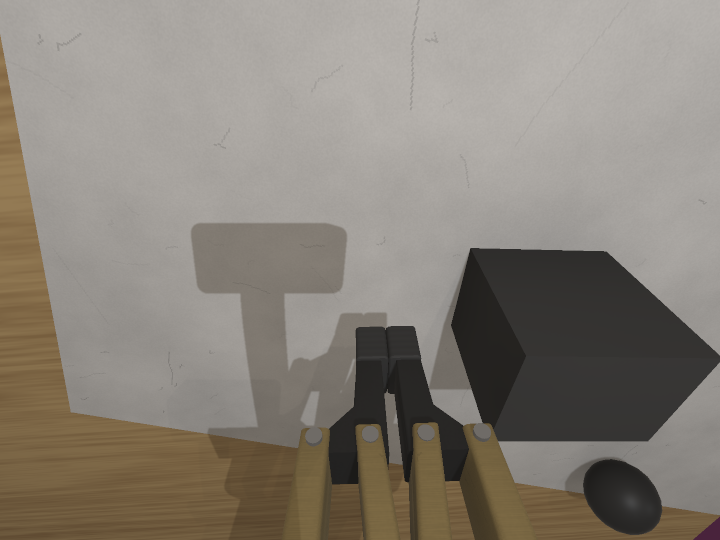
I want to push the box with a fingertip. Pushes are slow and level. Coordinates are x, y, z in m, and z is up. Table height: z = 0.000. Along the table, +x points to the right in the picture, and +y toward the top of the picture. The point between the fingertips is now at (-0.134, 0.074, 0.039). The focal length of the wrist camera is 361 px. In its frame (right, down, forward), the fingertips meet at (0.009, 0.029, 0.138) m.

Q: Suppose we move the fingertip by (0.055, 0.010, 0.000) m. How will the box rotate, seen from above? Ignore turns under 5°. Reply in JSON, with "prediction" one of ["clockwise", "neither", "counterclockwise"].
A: {"prediction": "clockwise"}

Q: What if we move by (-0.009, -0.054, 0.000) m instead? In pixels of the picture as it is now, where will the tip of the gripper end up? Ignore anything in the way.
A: (361, 425)

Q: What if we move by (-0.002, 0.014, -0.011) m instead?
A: (379, 298)

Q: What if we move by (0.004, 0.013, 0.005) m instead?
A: (400, 328)

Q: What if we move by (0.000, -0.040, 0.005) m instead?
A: (381, 417)
